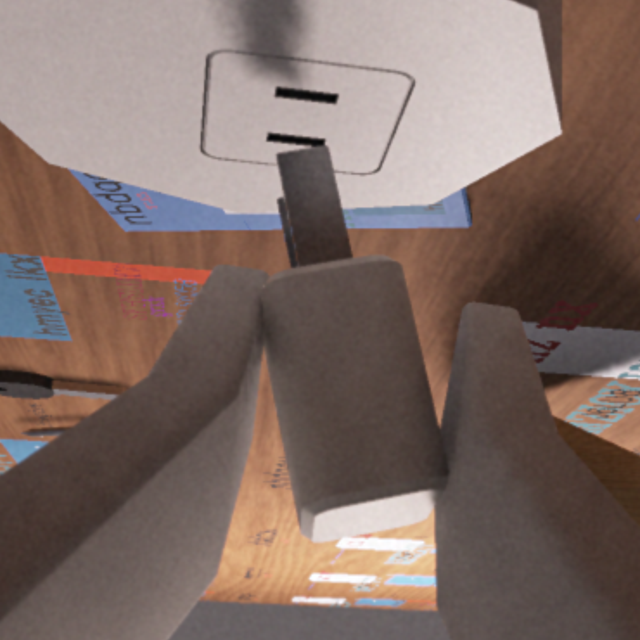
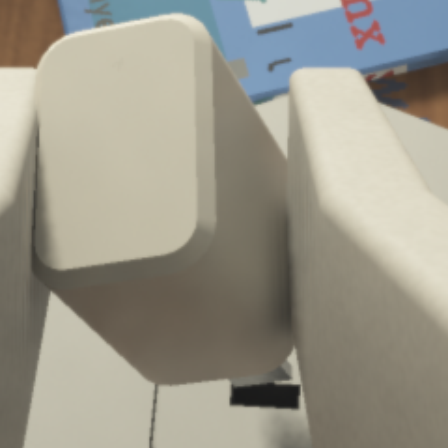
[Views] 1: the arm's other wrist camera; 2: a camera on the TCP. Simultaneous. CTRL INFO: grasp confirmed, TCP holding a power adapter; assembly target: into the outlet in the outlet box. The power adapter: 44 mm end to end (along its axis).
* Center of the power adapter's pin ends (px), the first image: (301, 173)
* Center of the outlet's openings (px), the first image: (301, 118)
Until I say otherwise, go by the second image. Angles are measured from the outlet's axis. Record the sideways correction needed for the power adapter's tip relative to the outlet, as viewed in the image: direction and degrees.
Left, 14°
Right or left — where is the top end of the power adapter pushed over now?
It is pushed over to the left.
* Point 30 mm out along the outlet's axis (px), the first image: (287, 348)
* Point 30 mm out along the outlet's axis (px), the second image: (256, 219)
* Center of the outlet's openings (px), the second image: (268, 339)
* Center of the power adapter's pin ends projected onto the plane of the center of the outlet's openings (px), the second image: (264, 347)
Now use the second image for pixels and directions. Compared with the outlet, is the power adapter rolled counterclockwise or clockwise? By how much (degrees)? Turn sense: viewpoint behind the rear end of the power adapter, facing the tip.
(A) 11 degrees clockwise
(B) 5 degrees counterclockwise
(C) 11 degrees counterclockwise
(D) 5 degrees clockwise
B
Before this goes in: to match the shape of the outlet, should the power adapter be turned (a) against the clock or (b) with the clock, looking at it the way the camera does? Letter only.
b
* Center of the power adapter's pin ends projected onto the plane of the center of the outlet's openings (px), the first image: (304, 115)
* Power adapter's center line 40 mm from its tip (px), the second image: (131, 158)
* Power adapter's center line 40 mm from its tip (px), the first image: (367, 486)
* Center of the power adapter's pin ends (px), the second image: (261, 319)
